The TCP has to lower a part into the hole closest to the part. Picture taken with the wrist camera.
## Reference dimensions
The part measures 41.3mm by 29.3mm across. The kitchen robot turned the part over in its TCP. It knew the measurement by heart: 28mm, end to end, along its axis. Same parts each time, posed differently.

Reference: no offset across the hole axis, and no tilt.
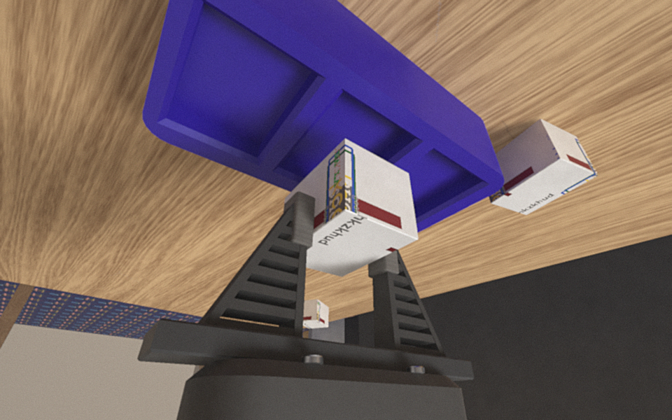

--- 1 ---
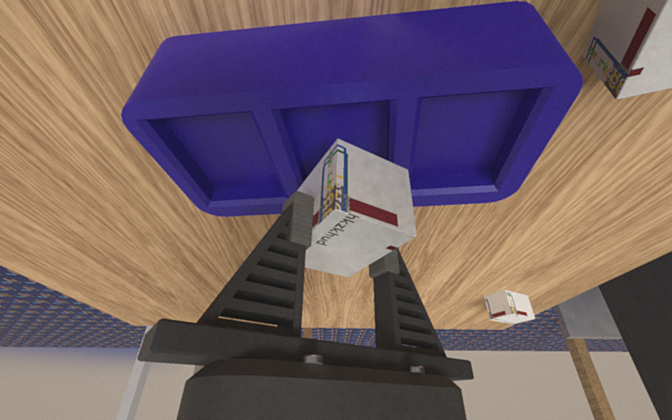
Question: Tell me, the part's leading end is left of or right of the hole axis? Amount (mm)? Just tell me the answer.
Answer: right, 0.9 mm
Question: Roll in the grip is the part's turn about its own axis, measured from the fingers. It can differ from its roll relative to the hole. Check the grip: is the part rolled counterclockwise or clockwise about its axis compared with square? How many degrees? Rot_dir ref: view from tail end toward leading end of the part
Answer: counterclockwise, 6 degrees
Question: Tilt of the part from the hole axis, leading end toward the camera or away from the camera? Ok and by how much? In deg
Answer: 0 degrees
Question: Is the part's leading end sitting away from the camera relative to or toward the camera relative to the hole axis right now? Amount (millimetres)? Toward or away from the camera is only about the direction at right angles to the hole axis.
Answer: away, 7.5 mm
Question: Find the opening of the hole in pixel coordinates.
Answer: (341, 160)
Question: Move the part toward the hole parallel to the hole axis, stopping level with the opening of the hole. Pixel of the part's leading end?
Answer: (344, 173)

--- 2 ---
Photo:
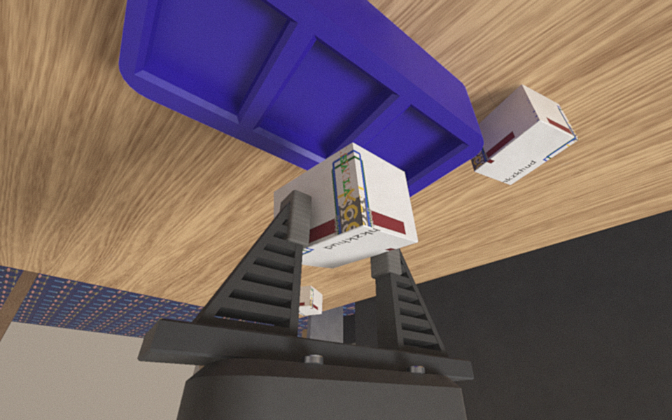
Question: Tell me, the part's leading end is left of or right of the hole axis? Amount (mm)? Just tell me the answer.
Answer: right, 7.2 mm
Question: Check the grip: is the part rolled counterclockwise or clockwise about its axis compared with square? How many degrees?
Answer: clockwise, 10 degrees
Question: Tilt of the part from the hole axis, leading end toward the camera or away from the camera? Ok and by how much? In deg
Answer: toward, 10 degrees
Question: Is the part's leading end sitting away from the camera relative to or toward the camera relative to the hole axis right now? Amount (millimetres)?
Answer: away, 5.6 mm
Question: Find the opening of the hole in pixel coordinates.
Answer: (321, 114)
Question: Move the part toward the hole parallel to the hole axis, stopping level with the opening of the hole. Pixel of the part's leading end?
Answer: (338, 125)

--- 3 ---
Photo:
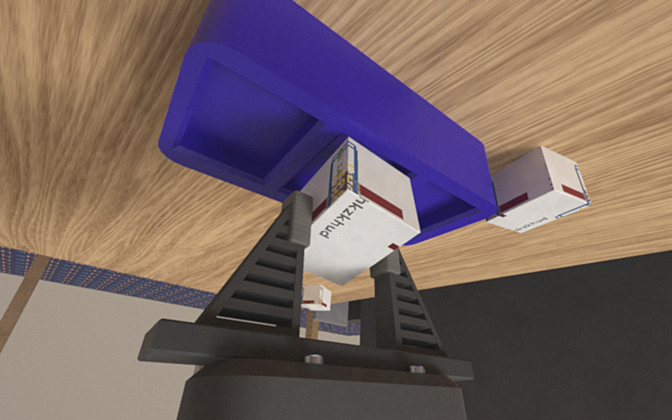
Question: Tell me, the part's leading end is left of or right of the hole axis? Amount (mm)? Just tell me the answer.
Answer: right, 1.4 mm
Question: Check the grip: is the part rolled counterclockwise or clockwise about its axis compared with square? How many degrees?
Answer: clockwise, 1 degree
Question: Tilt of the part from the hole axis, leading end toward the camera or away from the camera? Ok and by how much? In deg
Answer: away, 17 degrees
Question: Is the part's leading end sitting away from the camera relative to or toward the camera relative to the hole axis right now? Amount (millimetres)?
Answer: toward, 9.8 mm
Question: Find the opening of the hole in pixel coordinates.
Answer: (343, 183)
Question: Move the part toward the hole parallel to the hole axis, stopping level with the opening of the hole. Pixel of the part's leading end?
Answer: (347, 170)
